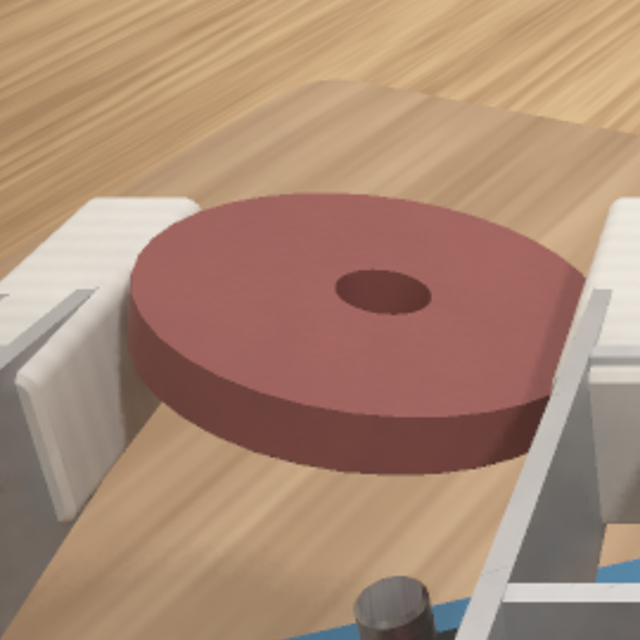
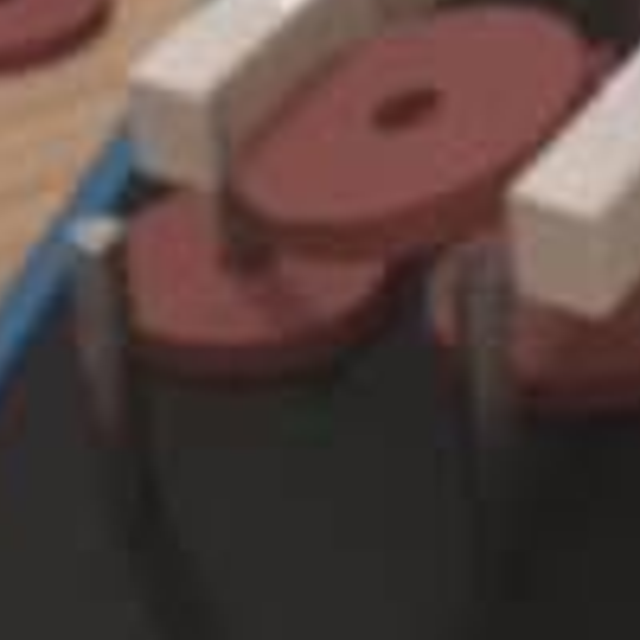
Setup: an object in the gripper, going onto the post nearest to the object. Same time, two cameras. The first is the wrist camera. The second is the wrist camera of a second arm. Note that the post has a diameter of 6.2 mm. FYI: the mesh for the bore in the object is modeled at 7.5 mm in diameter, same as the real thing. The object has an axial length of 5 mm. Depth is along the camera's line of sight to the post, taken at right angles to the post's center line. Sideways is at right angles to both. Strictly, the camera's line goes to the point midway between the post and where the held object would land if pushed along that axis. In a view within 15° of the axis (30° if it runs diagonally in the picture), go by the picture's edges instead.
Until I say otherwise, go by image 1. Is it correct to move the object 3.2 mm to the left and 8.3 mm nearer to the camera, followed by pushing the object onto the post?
No. Swing the object's top 17 deg to the left, pivoting on its bottom. Then make that move, and guide it straight on.
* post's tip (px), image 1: (390, 598)
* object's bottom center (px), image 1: (375, 346)
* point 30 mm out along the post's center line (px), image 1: (320, 301)
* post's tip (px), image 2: (479, 267)
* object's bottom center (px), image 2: (425, 151)
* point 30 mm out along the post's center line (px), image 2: (466, 20)
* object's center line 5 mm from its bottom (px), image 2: (407, 110)
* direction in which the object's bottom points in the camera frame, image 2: [0.30, 0.84, 0.44]
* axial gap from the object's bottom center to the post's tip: 19.6 mm
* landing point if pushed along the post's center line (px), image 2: (435, 312)
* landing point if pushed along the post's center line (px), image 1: (414, 525)
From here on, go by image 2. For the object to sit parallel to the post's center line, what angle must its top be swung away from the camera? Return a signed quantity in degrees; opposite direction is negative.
-2
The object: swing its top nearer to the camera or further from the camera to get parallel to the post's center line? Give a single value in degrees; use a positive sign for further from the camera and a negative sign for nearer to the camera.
-2
